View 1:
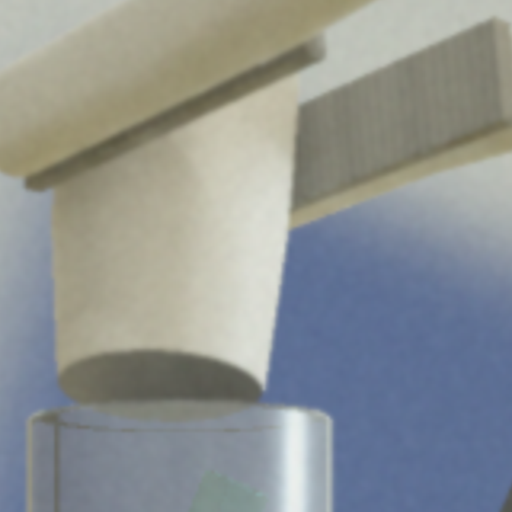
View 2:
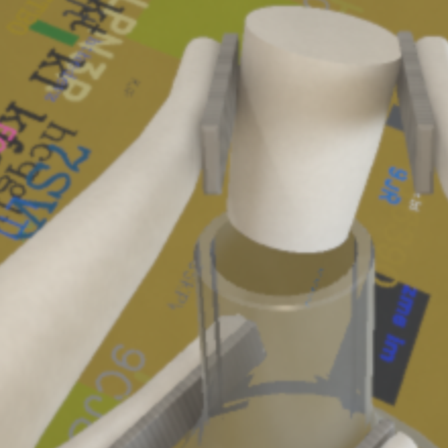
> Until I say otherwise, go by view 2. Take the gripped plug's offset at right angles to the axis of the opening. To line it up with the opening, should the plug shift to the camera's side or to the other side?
the camera's side

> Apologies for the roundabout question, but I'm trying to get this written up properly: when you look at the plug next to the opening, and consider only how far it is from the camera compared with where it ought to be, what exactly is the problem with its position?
It's too far from the camera

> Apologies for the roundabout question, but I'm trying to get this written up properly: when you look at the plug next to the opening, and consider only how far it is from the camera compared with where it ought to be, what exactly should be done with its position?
Move it closer to the camera

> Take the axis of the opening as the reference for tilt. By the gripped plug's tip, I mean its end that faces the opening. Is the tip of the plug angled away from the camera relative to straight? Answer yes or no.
no

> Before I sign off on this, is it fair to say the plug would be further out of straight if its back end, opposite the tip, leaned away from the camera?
Yes

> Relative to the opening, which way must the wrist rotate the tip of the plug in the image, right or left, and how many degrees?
Right, 11 degrees
